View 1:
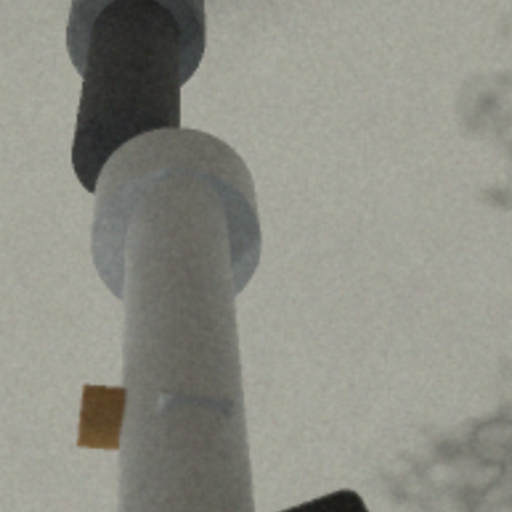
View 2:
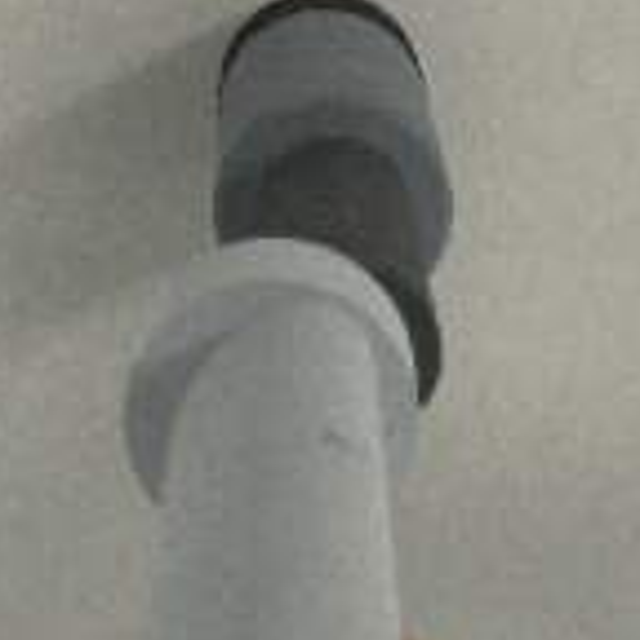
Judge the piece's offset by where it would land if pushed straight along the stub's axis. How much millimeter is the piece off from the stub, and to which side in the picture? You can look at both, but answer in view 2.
5.3 mm to the left
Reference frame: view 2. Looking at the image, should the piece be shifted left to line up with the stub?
No
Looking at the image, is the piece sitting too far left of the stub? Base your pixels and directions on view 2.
Yes
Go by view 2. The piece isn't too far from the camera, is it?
No, it isn't.
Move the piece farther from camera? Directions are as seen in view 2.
Yes
